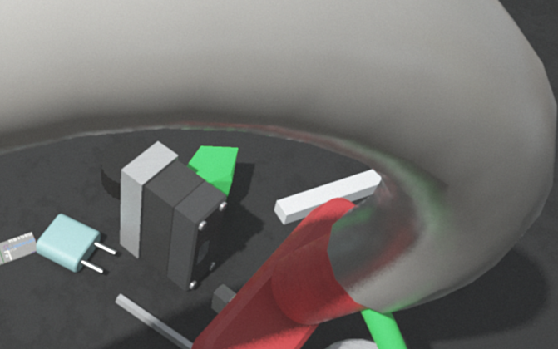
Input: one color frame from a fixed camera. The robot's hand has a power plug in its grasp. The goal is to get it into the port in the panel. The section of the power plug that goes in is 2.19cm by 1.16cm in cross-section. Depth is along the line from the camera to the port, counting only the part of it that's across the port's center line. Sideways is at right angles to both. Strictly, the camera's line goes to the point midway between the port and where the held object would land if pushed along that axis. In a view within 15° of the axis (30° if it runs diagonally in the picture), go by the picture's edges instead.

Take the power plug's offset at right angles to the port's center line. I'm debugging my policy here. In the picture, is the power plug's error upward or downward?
Downward
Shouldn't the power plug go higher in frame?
Yes
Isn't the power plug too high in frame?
No
